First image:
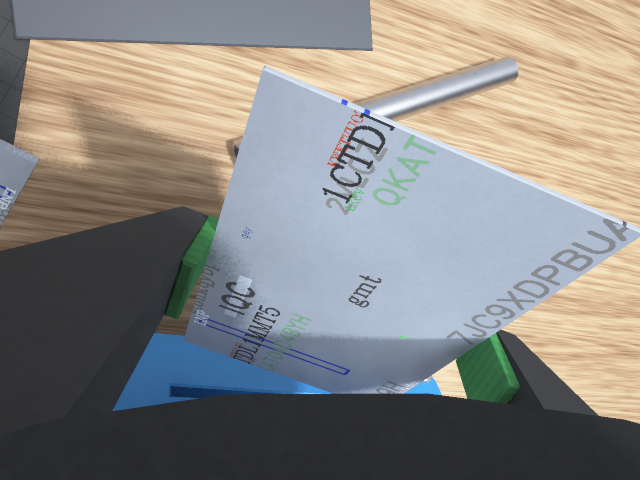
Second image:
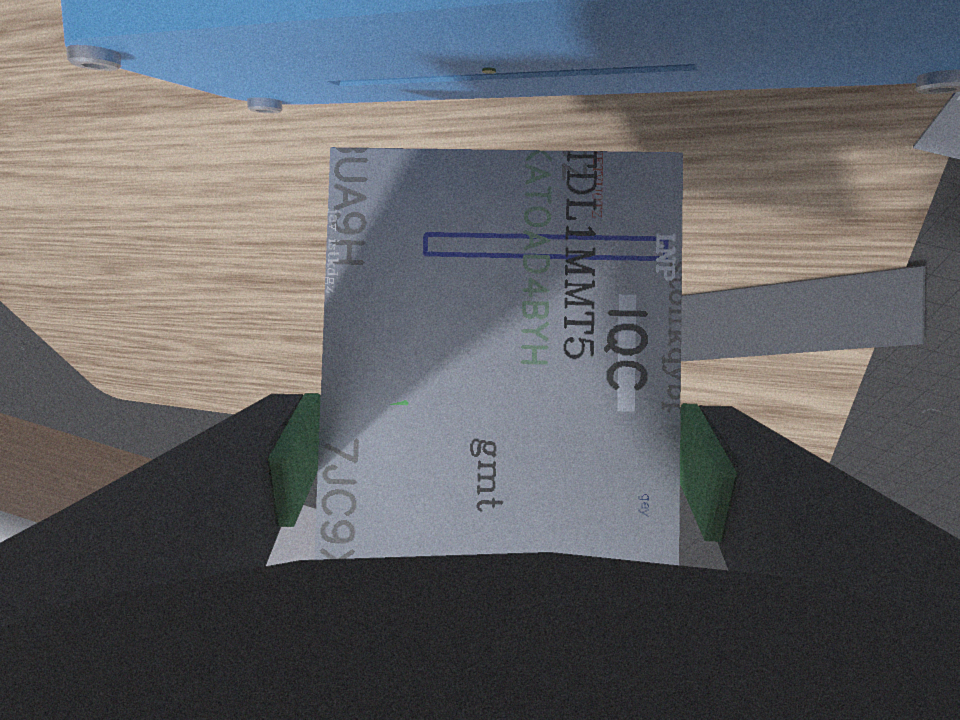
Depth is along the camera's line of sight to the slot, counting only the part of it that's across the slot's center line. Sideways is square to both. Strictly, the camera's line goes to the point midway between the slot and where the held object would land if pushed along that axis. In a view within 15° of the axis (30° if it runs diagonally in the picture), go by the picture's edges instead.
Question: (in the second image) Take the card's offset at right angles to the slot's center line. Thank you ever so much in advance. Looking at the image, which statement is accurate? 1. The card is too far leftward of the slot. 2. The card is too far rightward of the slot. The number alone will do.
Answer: 2
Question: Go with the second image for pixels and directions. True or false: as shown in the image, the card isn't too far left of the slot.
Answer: True
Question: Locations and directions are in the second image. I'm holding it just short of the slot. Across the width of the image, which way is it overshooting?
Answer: To the right.
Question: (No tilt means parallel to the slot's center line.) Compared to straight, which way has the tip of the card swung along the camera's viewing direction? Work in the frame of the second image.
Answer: Away from the camera
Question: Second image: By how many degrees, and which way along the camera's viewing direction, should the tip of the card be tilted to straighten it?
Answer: 15° toward the camera
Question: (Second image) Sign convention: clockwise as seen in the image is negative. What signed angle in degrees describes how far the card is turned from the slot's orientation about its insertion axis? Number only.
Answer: -17
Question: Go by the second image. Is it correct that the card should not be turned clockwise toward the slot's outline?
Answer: Yes
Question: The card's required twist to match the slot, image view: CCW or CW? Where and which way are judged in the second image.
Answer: CCW
